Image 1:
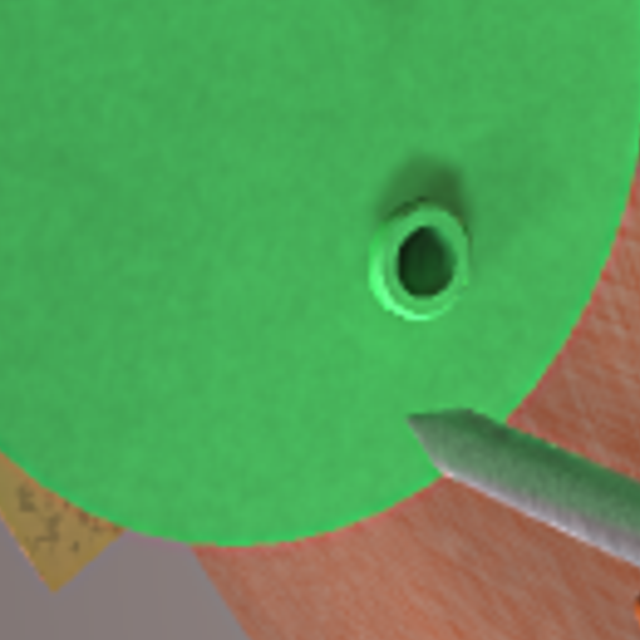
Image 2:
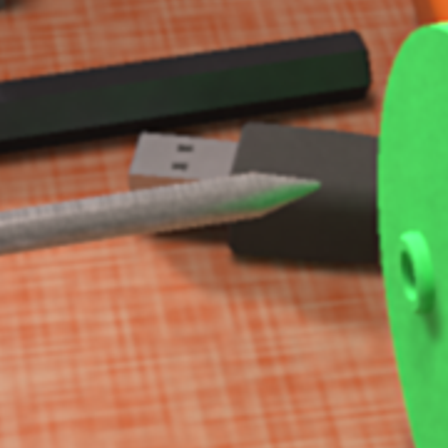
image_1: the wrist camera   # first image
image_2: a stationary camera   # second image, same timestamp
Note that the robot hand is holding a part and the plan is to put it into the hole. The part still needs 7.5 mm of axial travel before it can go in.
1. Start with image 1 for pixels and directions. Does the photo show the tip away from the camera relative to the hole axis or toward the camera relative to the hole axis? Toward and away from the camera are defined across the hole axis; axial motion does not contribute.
toward

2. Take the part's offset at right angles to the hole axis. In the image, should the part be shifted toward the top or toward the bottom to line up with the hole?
Toward the top

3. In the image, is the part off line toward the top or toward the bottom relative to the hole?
Toward the bottom
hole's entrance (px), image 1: [426, 261]
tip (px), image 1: [410, 419]
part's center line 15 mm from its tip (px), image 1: [535, 476]
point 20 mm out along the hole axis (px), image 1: [580, 301]
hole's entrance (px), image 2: [408, 274]
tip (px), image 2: [319, 184]
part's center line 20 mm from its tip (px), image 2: [111, 216]
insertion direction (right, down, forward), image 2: [0.97, -0.15, 0.21]
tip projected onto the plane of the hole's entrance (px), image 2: [394, 172]
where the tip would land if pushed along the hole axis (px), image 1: [362, 397]
